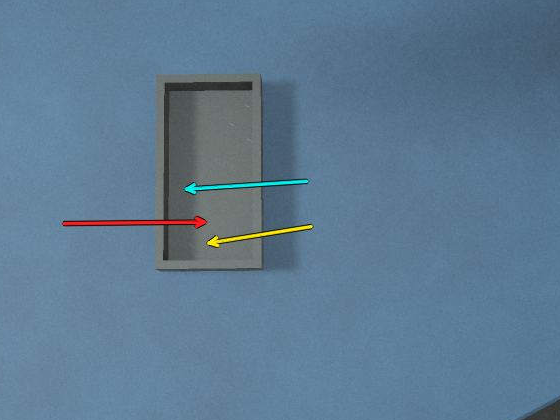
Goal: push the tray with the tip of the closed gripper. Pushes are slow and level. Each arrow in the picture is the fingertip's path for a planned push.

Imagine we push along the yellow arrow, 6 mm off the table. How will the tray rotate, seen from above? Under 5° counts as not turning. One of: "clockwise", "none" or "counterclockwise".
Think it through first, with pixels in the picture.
The push goes from [311, 226] to [209, 242].
In the picture, it goes mostly left.
The center of mass is at [211, 174].
The push's line passes below the center of mass.
Pushing left, below the center of mass, turns it clockwise.
Answer: clockwise
